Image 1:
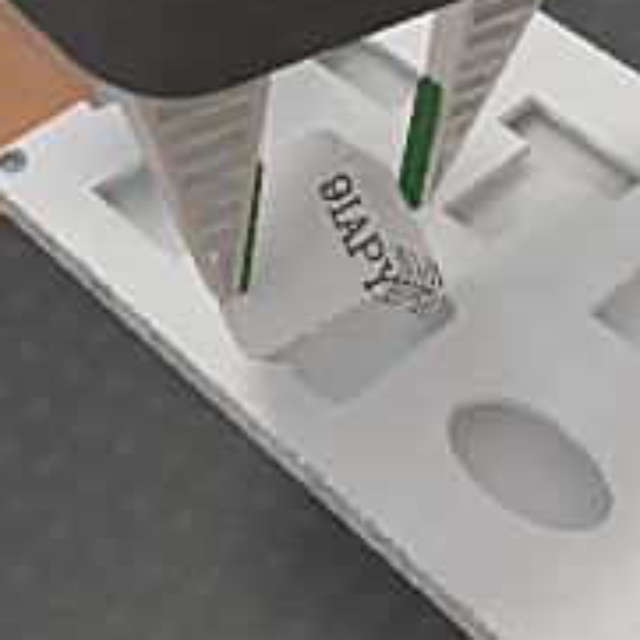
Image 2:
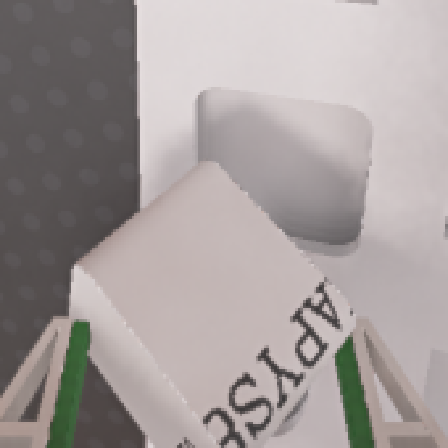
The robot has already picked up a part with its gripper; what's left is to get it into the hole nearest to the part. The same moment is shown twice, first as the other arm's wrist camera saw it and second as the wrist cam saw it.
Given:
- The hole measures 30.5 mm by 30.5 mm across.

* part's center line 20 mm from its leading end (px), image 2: (153, 370)
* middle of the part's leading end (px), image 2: (253, 266)
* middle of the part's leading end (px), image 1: (344, 264)
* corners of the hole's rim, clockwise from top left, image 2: (193, 83), (376, 109), (358, 261), (192, 228)
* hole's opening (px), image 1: (347, 313)

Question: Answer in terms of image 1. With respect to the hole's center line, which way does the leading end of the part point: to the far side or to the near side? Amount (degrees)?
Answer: far side, 27°

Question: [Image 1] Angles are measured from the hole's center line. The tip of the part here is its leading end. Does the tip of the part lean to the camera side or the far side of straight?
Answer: It leans to the far side, by 27°.
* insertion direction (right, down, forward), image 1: [0.01, 0.65, 0.76]

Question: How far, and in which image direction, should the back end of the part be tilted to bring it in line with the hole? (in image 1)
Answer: 20° to the right

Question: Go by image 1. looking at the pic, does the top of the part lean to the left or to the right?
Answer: left
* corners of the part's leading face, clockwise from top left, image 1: (238, 232), (382, 150), (454, 297), (306, 379)

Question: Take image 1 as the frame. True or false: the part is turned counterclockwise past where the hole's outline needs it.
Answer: False

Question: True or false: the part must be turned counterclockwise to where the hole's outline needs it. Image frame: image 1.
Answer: True
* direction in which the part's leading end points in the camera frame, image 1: [0.19, 0.16, 0.97]
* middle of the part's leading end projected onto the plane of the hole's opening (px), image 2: (272, 193)
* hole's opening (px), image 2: (277, 173)

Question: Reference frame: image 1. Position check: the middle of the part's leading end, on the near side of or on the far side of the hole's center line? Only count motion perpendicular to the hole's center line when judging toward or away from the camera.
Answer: near side

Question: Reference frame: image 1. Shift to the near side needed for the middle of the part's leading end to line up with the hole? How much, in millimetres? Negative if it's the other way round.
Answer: -3.9
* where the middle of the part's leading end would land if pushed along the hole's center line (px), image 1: (360, 327)

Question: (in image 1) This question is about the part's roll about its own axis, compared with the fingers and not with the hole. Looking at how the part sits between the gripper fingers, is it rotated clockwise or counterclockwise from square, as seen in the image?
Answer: Clockwise

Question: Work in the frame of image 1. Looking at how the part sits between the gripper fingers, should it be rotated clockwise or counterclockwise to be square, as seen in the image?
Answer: Counterclockwise
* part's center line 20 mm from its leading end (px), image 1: (295, 245)
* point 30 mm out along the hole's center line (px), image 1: (319, 202)
